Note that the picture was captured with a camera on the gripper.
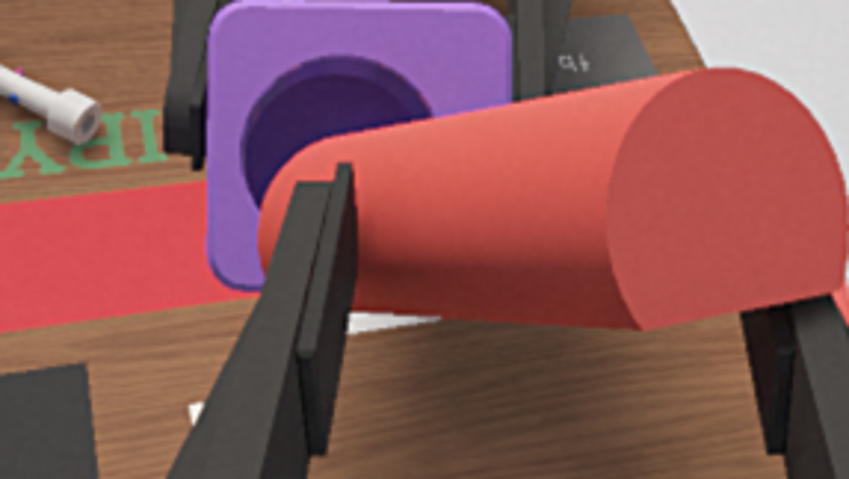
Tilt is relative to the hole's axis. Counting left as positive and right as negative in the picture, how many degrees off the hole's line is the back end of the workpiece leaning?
-21.2°
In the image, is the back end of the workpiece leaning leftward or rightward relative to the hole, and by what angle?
Rightward, 21.2°
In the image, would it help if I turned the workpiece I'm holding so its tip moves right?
Yes
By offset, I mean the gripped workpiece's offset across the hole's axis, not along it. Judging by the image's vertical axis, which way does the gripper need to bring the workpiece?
Up
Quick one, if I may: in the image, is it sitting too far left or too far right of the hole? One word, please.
right
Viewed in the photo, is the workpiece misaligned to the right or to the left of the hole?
Right
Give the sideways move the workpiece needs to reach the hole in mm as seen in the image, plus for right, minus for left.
-1 mm
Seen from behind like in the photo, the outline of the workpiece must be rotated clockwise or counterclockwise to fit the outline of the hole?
clockwise
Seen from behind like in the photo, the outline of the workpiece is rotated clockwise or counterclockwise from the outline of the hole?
counterclockwise
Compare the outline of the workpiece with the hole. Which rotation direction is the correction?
Clockwise
